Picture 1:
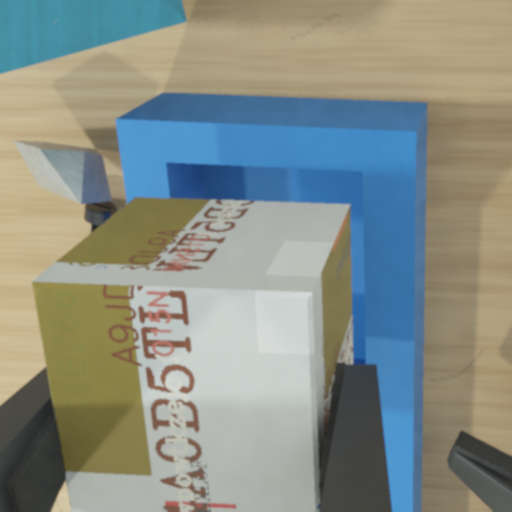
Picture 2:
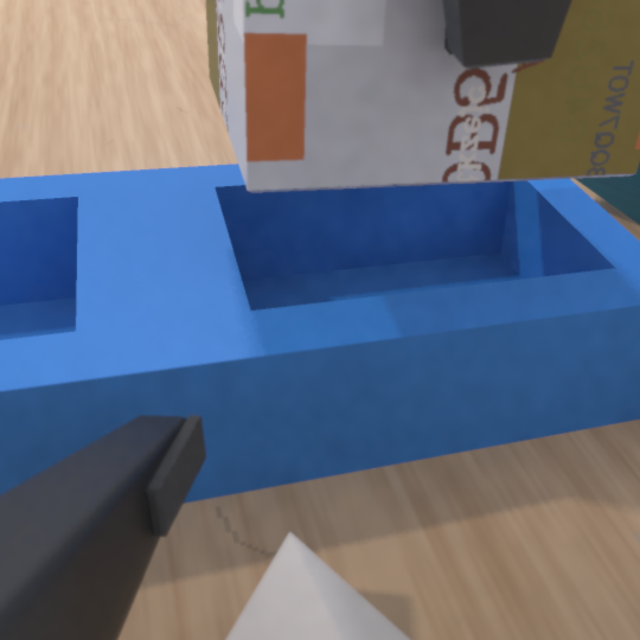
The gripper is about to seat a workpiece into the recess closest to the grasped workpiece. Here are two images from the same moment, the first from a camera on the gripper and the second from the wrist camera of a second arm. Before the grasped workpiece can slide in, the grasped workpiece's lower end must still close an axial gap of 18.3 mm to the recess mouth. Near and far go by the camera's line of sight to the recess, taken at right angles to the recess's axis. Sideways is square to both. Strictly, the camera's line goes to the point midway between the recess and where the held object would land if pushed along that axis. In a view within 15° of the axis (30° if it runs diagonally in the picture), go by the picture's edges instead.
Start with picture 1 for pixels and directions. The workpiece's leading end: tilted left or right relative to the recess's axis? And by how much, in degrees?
Left, 1°
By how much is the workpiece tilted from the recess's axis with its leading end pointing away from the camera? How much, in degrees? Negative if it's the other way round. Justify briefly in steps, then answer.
Leading end at (252, 333)
30 mm back along its center line: (205, 421)
If it were straight, that would be at (198, 425)
The difference has a component of 6.6 px closer to the camera
At about 4.62 px/mm, that's 6.6 / 4.62 = 1.4 mm
Its tail end leans asin(1.4 / 30) = 3° that way, so its leading end points farther from the camera
So: 3
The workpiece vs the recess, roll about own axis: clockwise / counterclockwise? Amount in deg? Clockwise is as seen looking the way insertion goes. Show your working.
Across its leading end, its midline runs from (155, 329) to (350, 337)
Matched to the recess, that would run from (155, 329) to (350, 337)
So it's rolled about 0°
So: 0°
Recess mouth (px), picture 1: (271, 291)
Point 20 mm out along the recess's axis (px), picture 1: (243, 337)
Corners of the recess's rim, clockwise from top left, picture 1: (165, 162), (362, 171), (366, 407), (192, 394)
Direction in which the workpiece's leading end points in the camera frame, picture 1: [0.05, -0.34, 0.94]
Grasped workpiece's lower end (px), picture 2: (412, 127)
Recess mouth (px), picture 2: (405, 225)
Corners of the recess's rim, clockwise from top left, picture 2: (214, 187), (512, 166), (615, 268), (250, 310)
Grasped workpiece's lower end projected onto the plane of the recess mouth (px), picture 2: (407, 228)
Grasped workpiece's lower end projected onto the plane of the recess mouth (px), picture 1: (276, 291)
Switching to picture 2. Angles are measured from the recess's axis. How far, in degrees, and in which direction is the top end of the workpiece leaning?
2° to the right
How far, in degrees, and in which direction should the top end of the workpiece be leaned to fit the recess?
2° to the left
